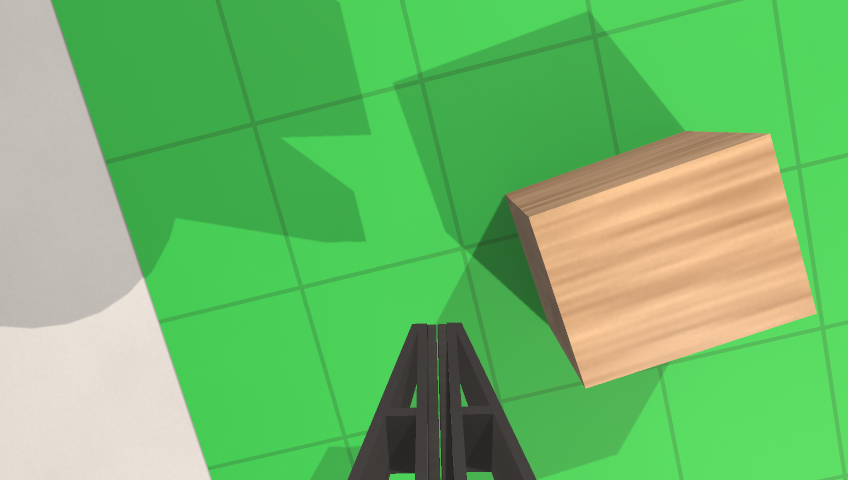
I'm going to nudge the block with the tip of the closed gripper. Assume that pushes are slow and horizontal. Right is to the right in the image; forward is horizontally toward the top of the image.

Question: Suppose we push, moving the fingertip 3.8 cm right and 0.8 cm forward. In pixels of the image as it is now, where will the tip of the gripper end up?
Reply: (648, 303)

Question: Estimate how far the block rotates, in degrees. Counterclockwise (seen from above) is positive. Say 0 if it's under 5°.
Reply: 17
